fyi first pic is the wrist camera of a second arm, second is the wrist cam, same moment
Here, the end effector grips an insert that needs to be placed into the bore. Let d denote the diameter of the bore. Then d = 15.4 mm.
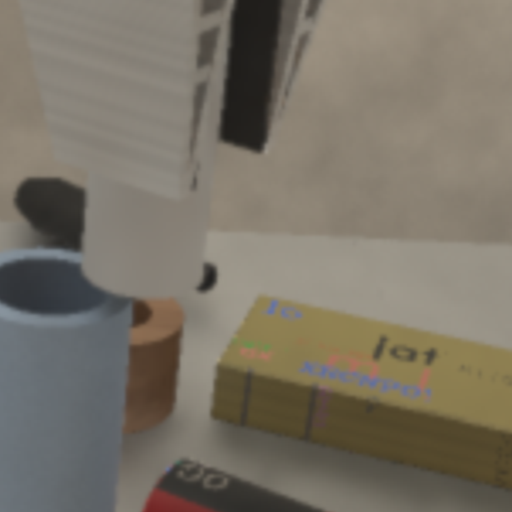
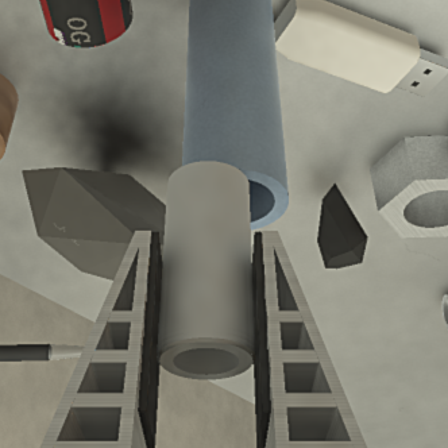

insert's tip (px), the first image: (142, 271)
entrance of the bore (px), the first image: (48, 285)
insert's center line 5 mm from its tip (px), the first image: (145, 232)
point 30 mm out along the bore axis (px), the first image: (60, 39)
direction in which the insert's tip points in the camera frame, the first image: [-0.09, 0.84, 0.54]
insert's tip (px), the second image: (208, 186)
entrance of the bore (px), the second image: (234, 202)
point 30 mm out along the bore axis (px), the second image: (237, 358)
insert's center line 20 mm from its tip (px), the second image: (207, 290)
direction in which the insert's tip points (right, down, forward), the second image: [0.00, -0.72, 0.70]
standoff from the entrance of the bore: 3 mm
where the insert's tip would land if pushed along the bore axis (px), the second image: (208, 170)
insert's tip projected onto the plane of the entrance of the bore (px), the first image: (140, 297)
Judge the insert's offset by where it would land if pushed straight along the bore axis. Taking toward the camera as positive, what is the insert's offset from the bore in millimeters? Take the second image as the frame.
10 mm
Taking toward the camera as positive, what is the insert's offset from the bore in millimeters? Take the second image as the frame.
10 mm
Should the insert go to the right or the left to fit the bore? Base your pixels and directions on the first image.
It should go to the left.
